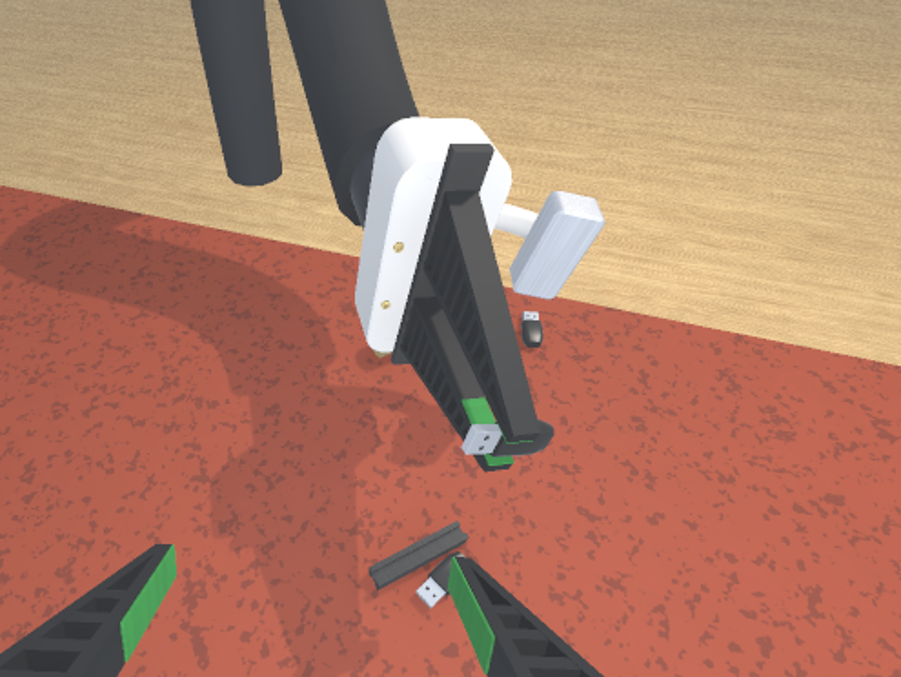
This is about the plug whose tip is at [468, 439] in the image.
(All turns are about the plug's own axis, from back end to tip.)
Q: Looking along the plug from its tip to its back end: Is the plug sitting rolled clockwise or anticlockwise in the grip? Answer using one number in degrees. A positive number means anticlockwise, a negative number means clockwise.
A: 15.0
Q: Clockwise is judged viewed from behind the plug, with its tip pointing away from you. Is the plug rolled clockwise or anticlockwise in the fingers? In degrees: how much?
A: Clockwise, 15.0°
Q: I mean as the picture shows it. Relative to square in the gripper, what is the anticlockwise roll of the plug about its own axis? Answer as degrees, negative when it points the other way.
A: 15.0
